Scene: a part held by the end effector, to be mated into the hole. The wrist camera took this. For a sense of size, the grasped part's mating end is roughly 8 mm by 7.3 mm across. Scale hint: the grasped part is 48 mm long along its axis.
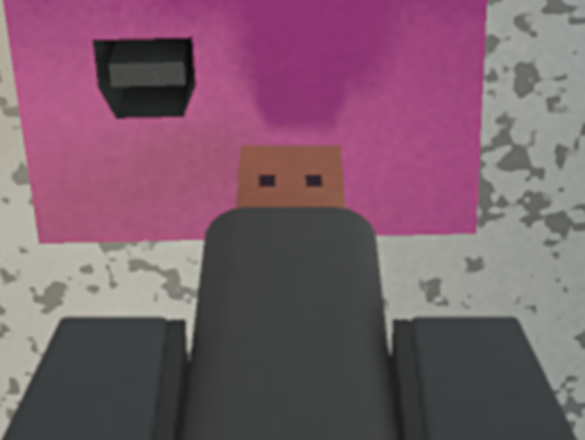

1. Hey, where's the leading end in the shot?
(290, 183)
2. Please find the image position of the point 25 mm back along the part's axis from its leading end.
(289, 395)
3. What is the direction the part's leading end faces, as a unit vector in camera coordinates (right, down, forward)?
[0.00, -0.40, 0.92]
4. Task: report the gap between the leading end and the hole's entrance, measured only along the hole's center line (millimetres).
8.5 mm
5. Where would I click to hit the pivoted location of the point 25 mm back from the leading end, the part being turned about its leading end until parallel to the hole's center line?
(290, 409)
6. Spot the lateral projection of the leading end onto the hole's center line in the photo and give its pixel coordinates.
(134, 131)
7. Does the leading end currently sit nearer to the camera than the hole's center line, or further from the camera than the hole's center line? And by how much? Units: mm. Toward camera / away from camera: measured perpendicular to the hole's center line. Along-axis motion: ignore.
Further, 3.4 mm
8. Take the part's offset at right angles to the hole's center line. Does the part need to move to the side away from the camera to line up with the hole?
No
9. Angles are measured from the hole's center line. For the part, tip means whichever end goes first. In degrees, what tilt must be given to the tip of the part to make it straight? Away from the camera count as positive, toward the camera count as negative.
-3°
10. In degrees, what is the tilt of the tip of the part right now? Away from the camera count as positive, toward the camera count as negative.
+3°
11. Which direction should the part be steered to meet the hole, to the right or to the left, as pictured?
It should be steered to the left.
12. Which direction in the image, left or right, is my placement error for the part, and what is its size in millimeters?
Right, 12.9 mm
